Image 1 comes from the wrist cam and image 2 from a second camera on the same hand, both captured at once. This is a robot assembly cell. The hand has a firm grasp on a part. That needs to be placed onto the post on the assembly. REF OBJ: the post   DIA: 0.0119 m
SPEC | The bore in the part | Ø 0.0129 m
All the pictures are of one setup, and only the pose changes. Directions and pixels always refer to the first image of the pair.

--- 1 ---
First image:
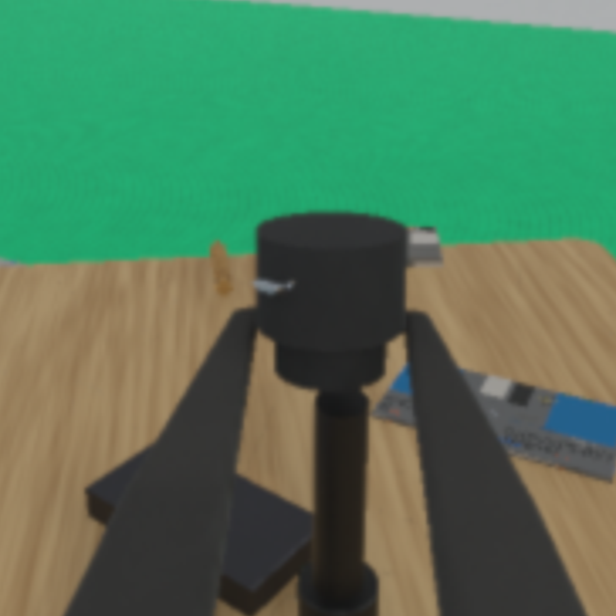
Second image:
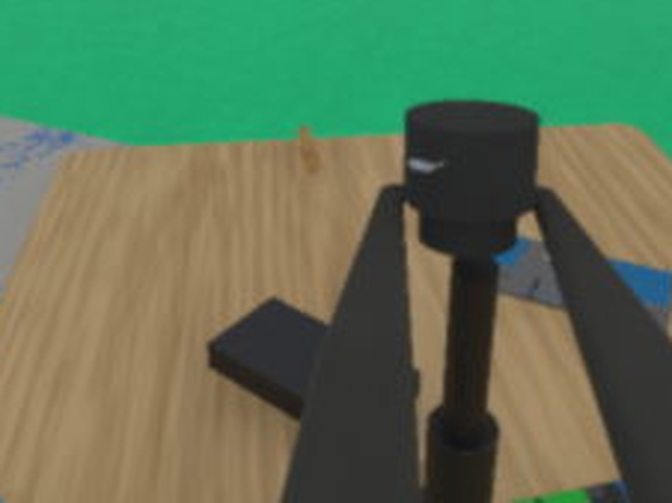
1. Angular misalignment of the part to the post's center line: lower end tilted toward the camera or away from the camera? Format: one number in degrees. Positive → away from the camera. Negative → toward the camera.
-10

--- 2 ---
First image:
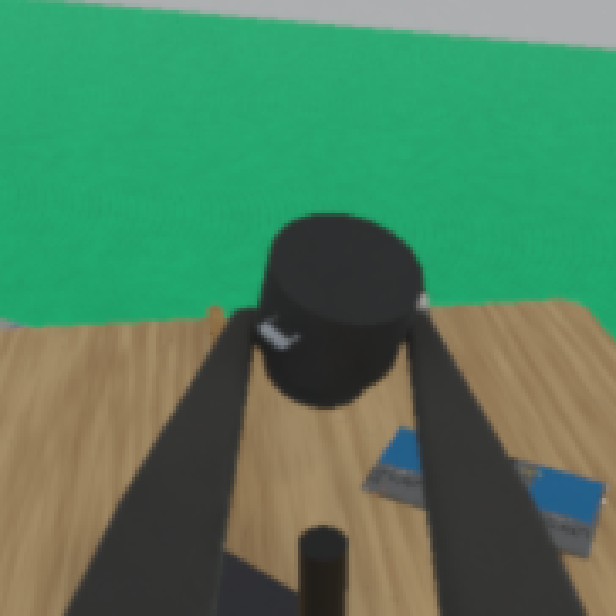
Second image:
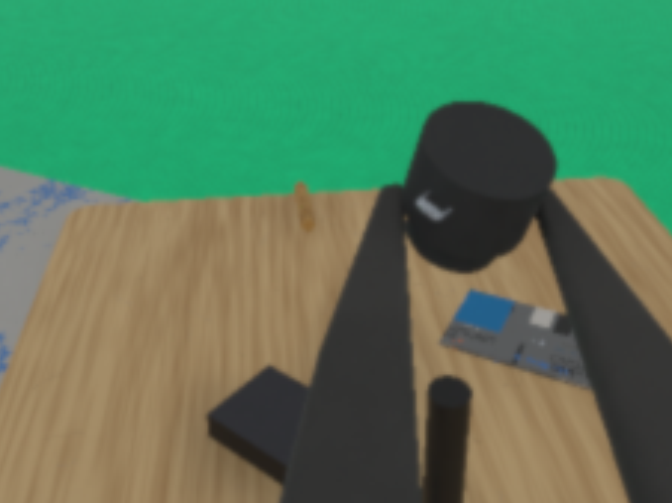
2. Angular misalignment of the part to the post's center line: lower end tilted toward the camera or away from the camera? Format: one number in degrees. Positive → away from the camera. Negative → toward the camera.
18

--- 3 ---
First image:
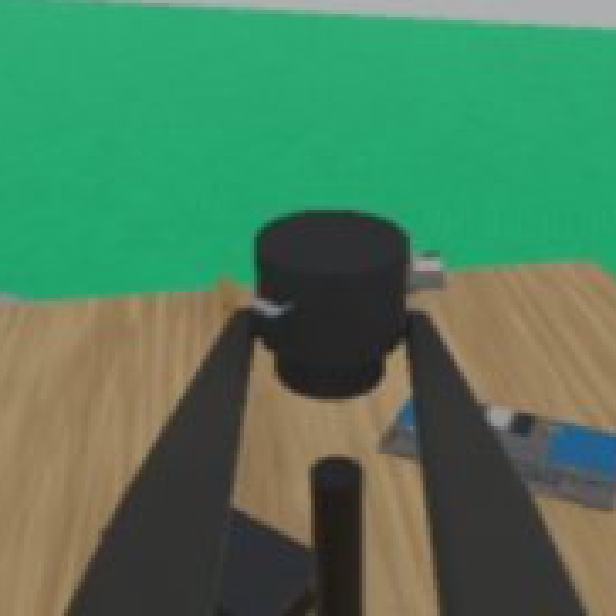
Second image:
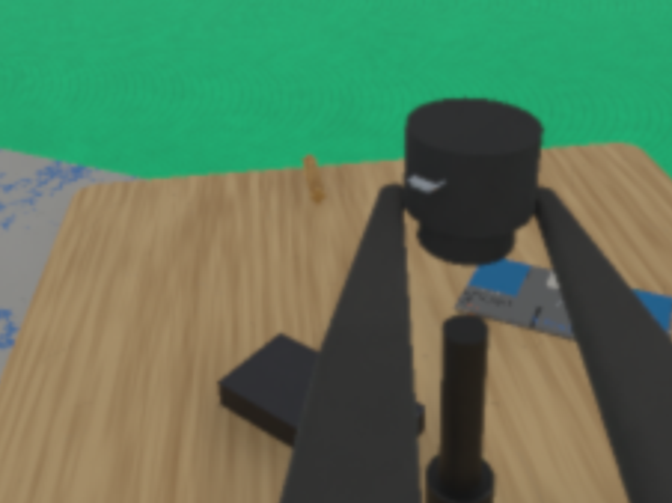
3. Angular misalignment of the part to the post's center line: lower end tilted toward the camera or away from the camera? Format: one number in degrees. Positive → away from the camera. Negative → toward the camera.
0

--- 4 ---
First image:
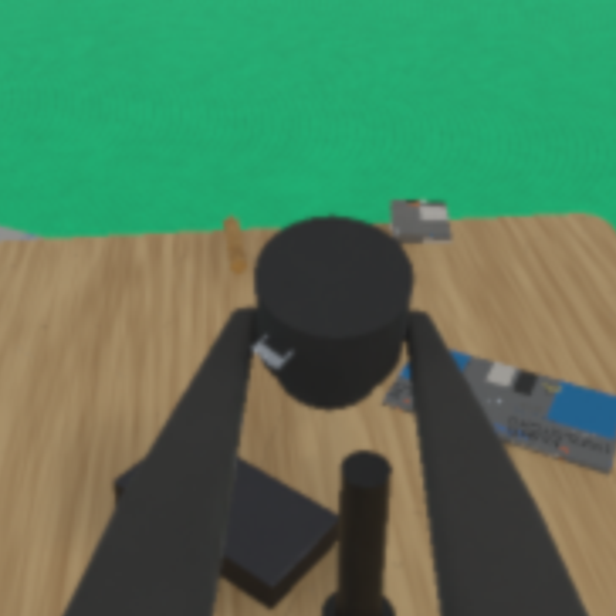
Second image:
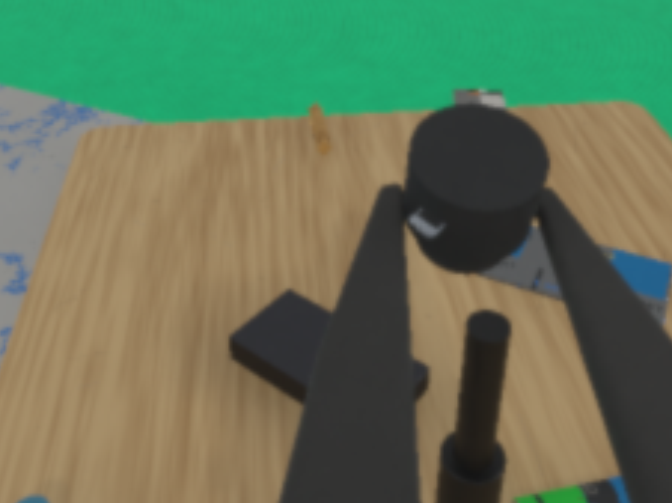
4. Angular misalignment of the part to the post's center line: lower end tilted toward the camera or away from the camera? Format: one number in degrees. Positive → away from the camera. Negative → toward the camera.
17
